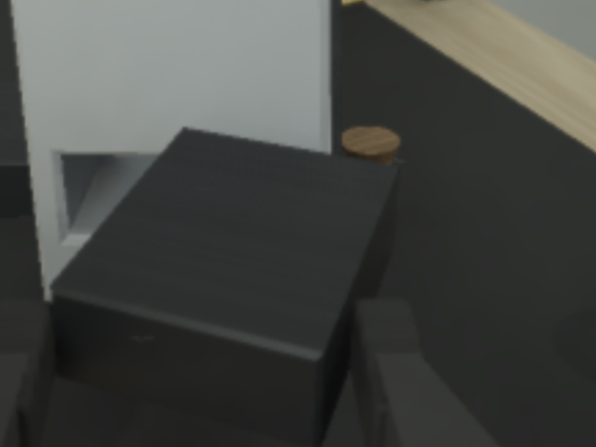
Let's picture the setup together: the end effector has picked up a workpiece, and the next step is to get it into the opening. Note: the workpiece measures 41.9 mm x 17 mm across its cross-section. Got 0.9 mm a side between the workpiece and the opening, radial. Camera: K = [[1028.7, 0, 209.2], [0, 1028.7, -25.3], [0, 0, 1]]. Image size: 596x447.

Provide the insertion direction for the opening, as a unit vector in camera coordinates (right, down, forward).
[0.12, -0.32, 0.94]

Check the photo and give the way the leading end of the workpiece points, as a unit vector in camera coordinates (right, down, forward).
[0.36, -0.32, 0.88]

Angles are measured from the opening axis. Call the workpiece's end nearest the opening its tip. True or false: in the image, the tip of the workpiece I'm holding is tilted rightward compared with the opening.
True

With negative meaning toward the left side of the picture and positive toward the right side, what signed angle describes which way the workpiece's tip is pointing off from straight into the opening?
+13.8°

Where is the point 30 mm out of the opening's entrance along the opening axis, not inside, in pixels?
[141, 292]

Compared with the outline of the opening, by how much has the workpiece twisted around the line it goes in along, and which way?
Clockwise, 2.5°.

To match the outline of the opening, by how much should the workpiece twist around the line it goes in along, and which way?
Anticlockwise, 2.5°.

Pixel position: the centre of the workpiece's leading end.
[287, 183]

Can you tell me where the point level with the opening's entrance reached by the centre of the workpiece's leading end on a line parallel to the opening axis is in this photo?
[289, 164]

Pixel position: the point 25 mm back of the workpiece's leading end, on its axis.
[244, 257]

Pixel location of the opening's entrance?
[168, 201]

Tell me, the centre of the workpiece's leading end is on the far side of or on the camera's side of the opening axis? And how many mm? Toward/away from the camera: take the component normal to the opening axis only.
14 mm to the camera's side

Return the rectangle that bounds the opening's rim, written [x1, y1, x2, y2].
[58, 158, 277, 244]

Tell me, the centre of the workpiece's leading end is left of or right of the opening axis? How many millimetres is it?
22 mm right

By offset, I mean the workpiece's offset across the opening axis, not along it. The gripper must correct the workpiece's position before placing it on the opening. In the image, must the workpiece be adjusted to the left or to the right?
To the left

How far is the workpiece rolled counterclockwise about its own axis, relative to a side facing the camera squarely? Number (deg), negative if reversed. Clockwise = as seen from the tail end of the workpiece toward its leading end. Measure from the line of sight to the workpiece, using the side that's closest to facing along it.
24.6

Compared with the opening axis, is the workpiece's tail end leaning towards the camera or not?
No

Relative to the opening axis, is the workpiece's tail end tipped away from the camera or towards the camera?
Away

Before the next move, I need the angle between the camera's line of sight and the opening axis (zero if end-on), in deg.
32.6
